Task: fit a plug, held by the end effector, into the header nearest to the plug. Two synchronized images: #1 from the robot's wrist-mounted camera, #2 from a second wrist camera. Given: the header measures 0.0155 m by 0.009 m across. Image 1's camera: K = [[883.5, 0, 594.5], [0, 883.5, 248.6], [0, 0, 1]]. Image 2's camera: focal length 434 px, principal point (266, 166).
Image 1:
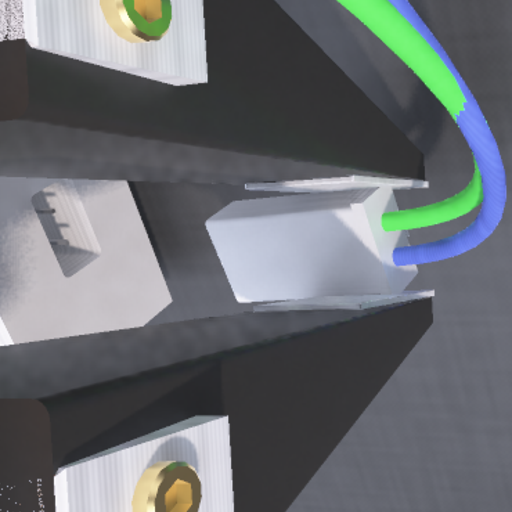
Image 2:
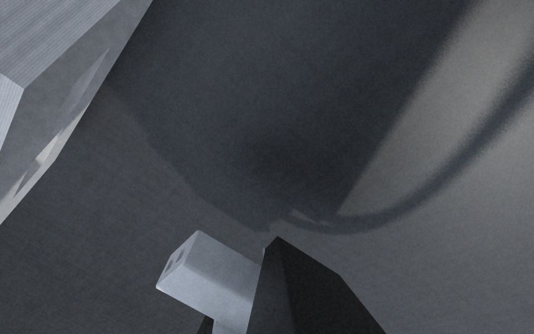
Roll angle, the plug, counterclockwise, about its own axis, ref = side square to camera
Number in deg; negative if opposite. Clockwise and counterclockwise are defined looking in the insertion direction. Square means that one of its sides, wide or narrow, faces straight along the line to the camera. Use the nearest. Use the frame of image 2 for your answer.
-27

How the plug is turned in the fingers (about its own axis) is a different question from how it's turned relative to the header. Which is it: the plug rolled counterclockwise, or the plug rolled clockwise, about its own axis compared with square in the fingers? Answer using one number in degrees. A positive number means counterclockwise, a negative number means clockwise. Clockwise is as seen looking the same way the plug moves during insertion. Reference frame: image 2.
25

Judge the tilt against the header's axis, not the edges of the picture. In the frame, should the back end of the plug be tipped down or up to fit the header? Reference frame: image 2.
down

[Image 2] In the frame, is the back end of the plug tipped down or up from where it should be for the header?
up

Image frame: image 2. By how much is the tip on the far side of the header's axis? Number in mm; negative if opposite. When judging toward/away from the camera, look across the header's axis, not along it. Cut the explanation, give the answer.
4

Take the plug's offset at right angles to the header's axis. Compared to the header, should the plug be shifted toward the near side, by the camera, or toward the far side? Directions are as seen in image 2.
Toward the near side, 4 mm.

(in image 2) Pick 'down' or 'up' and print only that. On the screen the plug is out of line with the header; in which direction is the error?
down

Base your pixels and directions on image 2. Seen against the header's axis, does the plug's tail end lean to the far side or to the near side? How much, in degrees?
Near side, 5°

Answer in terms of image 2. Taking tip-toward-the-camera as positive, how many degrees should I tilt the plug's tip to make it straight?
5 degrees
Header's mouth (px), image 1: (67, 227)
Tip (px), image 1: (235, 251)
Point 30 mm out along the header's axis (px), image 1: (221, 230)
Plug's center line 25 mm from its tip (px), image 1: (370, 241)
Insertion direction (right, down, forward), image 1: [-0.97, -0.02, 0.24]
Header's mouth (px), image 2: (38, 163)
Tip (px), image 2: (175, 259)
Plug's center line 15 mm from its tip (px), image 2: (237, 294)
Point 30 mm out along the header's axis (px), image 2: (181, 254)
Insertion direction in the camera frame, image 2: [-0.76, -0.58, -0.31]
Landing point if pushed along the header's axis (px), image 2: (34, 170)
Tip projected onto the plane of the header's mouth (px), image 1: (80, 247)
